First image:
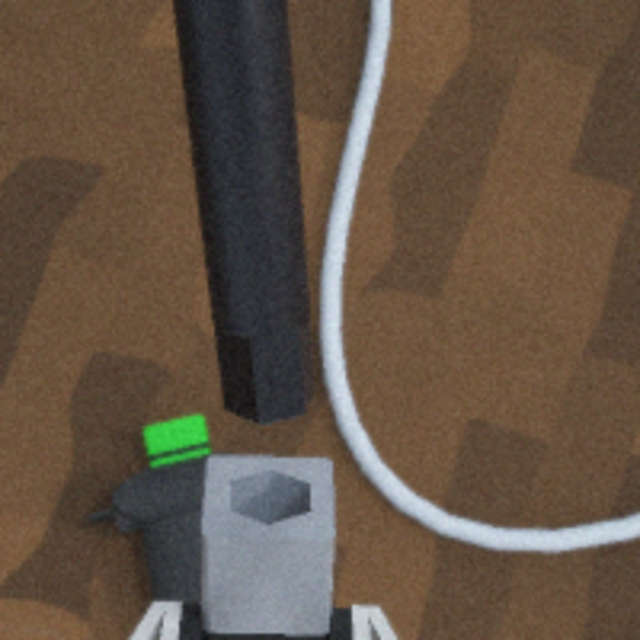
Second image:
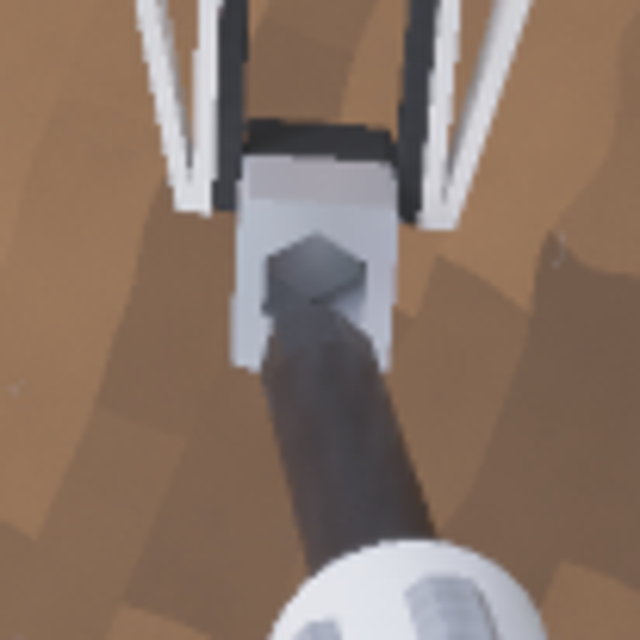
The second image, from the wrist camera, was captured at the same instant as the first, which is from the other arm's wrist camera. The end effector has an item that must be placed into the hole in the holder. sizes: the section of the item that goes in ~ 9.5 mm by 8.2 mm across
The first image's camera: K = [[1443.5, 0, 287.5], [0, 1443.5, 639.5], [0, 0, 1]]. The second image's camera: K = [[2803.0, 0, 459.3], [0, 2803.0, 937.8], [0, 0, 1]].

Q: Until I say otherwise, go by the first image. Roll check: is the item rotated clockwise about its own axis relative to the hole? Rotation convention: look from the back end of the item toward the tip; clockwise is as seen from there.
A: yes
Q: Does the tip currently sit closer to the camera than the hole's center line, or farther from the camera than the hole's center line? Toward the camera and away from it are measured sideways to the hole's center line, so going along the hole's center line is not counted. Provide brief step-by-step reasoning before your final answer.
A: The first image: tip at (270, 403), hole at (269, 496)
The second image: tip at (314, 352), hole at (314, 289)
Let g be the gap along the axis, d the offset away from the first image's camera, and s the offset to the right in the first image
s ≈ -0.1 mm
In the first image it looks 9.2 mm out along the axis: 0.82 g + 0.57 d = 9.2
In the second image it looks 5.0 mm out along the axis: 0.33 g + 0.94 d - 0.05 s = 5.0
Solving: g = 10.0 mm, d = 1.8 mm
=> farther
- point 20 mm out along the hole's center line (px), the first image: (273, 321)
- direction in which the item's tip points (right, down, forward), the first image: [0.08, 0.75, 0.65]
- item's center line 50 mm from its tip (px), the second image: (392, 621)
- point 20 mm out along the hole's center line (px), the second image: (314, 376)
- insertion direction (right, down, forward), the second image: [-0.04, -0.53, 0.84]
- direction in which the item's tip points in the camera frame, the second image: [-0.15, -0.53, 0.83]
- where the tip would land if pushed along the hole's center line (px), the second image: (314, 310)
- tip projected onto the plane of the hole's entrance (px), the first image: (268, 486)
